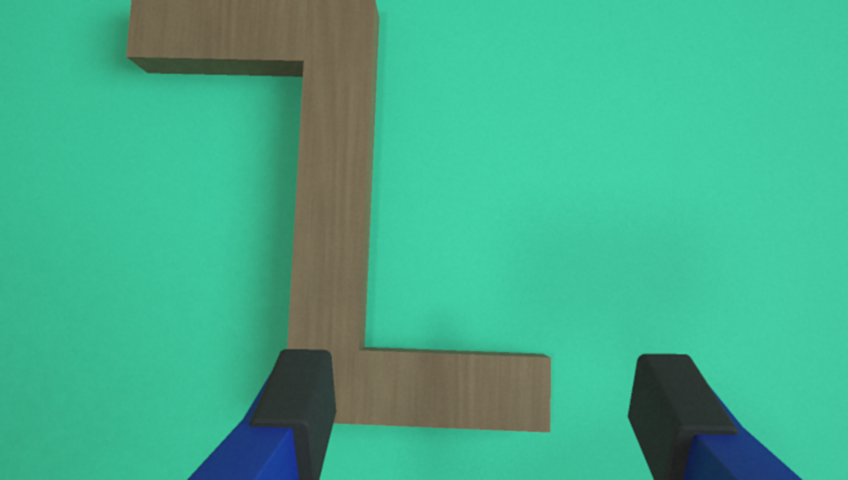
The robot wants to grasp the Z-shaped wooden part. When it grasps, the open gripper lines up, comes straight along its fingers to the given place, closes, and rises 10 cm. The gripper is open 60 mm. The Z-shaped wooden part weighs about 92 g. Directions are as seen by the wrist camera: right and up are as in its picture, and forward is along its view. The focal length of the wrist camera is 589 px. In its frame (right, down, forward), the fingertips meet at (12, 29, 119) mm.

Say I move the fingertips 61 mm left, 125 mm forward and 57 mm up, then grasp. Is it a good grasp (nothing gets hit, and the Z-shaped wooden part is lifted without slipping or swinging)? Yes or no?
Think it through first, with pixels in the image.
Open fingertips: (234, 172) and (377, 172)
Their height above the table: 6 mm
Way in: clear.
The fingers overlap it by 18 mm from their tips.
Width at the pads: 27 mm
Once gripped, the pads press on it head-on.
Weight: about 92 g
Center of mass: (334, 205)
The pads can hold that.
Answer: Yes

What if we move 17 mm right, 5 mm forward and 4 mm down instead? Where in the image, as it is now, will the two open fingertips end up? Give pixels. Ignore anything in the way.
(419, 395) and (705, 400)

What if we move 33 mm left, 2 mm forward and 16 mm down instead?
(176, 459) and (465, 464)
